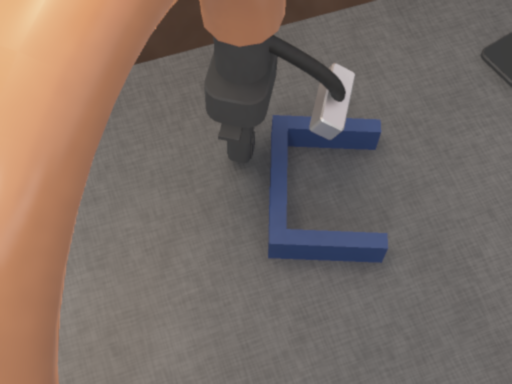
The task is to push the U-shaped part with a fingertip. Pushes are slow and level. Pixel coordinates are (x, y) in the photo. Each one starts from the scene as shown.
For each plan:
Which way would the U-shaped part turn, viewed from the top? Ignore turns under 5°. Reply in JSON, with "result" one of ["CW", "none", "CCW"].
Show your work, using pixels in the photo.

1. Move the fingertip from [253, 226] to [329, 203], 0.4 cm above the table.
Center of mass: [309, 186]
Looking along the push, its line passes 1.8 cm right of the center of mass.
Pushing on the right turns it counterclockwise.
Answer: {"result": "CCW"}

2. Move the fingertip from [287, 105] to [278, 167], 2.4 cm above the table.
Center of mass: [309, 186]
Looking along the push, its line passes 3.3 cm right of the center of mass.
Pushing on the right turns it counterclockwise.
Answer: {"result": "CCW"}

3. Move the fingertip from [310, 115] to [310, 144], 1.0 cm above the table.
Center of mass: [309, 186]
Looking along the push, its line passes 0.2 cm left of the center of mass.
That leaves almost no lever to turn it.
Answer: {"result": "none"}

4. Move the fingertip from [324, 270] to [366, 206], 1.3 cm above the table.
Center of mass: [309, 186]
Looking along the push, its line passes 5.7 cm right of the center of mass.
Pushing on the right turns it counterclockwise.
Answer: {"result": "CCW"}

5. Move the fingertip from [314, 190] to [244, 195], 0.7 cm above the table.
Center of mass: [309, 186]
The line of the push goes through the center of mass.
That leaves almost no lever to turn it.
Answer: {"result": "none"}

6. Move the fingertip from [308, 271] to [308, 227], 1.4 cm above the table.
Center of mass: [309, 186]
Looking along the push, its line passes 0.1 cm left of the center of mass.
That leaves almost no lever to turn it.
Answer: {"result": "none"}
